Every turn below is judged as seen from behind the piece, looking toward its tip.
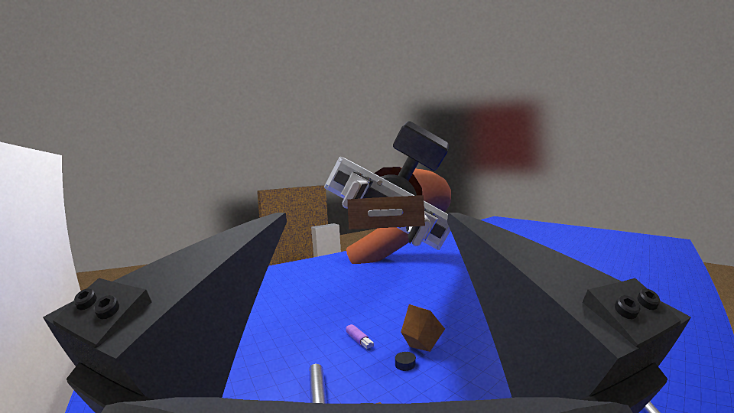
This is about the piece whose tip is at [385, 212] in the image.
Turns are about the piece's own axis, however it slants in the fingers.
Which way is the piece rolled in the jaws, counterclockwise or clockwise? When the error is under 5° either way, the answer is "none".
clockwise

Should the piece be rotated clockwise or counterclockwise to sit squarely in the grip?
counterclockwise
